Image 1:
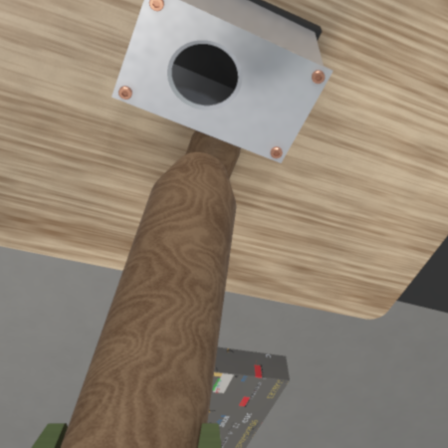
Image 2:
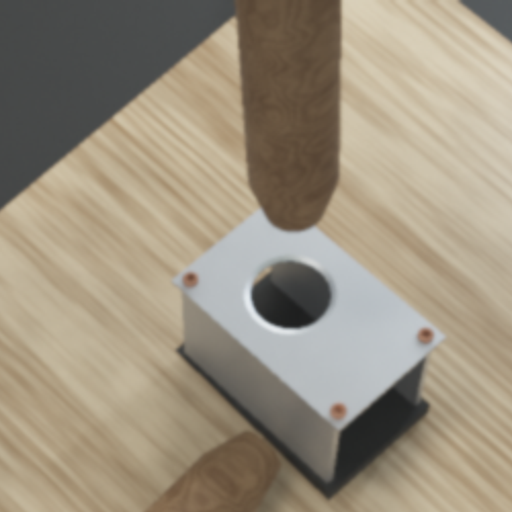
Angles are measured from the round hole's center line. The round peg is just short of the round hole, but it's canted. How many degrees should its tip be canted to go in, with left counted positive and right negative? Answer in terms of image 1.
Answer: +3°

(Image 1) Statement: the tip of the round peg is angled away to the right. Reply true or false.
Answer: true

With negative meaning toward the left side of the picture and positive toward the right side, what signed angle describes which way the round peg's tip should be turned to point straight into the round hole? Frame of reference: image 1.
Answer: -3°

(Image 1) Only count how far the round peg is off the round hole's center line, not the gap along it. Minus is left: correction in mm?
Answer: -4.0 mm

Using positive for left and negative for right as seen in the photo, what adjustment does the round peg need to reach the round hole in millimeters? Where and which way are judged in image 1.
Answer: +4.0 mm

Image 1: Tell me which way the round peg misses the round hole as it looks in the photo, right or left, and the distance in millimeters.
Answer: Right, 4.0 millimeters

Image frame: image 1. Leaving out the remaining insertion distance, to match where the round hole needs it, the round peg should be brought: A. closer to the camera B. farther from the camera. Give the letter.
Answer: A

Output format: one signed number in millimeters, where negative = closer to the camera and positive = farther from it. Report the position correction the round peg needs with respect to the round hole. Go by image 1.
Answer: -9.0
